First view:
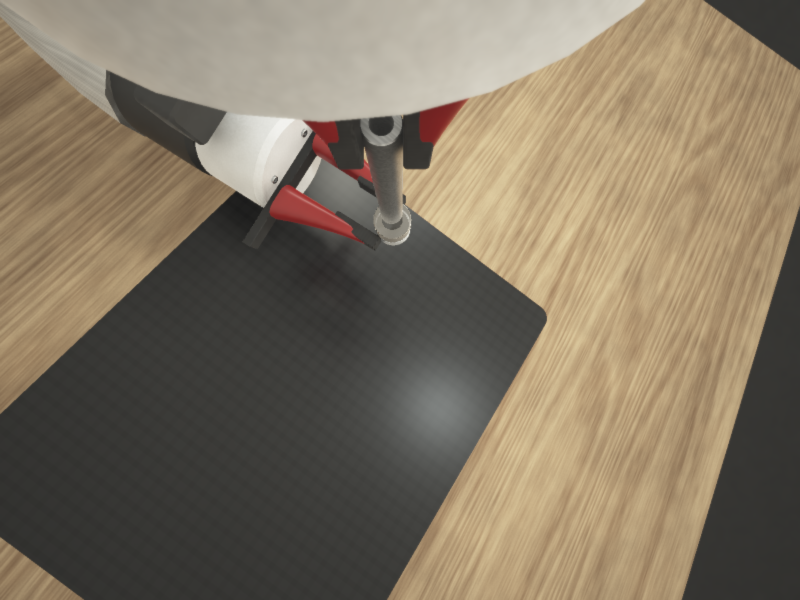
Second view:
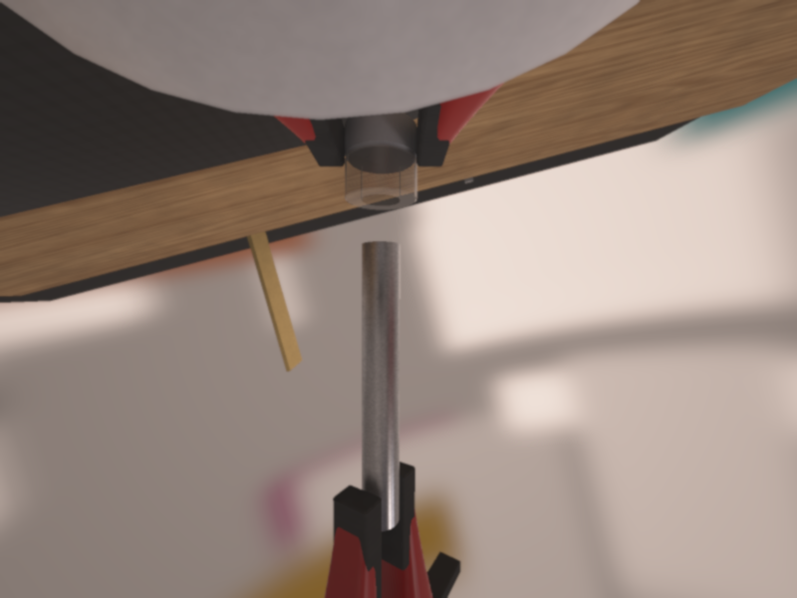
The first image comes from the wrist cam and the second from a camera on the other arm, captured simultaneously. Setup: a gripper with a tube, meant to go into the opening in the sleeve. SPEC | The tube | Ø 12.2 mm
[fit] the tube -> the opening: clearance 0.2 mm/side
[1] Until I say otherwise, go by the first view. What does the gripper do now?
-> It's lined up and straight, so slide it straight in.
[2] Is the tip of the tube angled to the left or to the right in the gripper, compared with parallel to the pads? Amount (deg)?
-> 0 degrees
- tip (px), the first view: [391, 213]
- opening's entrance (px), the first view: [392, 219]
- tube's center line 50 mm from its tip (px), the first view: [387, 178]
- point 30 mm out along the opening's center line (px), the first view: [390, 204]
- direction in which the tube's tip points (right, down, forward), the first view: [0.01, 0.00, 1.00]
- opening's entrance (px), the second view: [380, 200]
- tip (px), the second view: [380, 244]
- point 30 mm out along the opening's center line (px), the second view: [380, 293]
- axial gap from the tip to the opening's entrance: 14.1 mm
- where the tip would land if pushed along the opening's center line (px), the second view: [380, 200]
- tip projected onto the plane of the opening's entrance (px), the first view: [392, 219]
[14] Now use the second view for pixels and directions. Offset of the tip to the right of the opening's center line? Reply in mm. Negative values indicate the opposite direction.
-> 0.0
